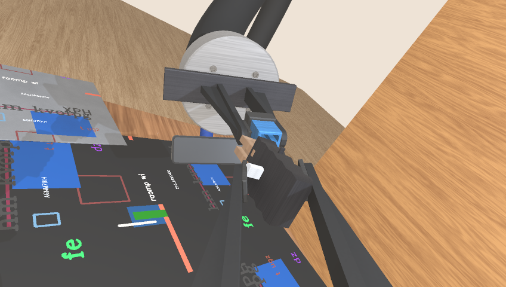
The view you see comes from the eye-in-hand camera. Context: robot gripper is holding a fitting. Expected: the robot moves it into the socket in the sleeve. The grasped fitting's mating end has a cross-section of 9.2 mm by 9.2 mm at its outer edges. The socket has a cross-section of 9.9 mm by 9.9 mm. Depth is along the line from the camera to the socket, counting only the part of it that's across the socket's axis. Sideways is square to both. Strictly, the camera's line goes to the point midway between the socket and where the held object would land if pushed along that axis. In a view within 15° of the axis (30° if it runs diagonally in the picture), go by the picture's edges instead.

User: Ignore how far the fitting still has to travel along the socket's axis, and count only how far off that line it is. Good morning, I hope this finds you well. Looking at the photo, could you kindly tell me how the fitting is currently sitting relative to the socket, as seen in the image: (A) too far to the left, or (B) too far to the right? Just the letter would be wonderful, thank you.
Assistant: A

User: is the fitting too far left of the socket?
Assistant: yes

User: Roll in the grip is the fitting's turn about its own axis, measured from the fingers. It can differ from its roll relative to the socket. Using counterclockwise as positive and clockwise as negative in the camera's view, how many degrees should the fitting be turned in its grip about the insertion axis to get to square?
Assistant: +29°

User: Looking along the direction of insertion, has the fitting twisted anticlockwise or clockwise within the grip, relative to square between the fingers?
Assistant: clockwise

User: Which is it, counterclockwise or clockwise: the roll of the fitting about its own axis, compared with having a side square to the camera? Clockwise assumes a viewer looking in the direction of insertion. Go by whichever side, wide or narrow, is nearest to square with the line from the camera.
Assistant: Counterclockwise

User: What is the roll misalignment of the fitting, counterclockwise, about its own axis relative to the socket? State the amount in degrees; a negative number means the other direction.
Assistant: -17

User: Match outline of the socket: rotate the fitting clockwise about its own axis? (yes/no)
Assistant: No

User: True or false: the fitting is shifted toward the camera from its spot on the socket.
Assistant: True

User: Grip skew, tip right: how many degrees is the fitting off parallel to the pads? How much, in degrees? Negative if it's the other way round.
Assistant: -21

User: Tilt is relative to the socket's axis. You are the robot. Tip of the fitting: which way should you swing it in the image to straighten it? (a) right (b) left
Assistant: a

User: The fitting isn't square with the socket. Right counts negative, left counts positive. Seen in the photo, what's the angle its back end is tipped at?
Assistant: -6°

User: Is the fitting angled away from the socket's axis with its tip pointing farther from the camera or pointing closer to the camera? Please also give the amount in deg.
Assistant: 3° closer

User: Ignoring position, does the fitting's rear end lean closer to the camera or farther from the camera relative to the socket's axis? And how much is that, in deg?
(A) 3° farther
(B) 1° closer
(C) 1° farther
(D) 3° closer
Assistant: A
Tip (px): (245, 145)
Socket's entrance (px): (268, 143)
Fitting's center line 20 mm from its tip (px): (262, 166)
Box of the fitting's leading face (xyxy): [235, 135, 256, 155]
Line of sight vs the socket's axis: 33°
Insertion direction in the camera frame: [-0.25, -0.46, 0.85]
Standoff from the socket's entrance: 3 mm
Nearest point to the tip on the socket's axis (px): (270, 146)
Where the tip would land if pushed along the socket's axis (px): (244, 142)
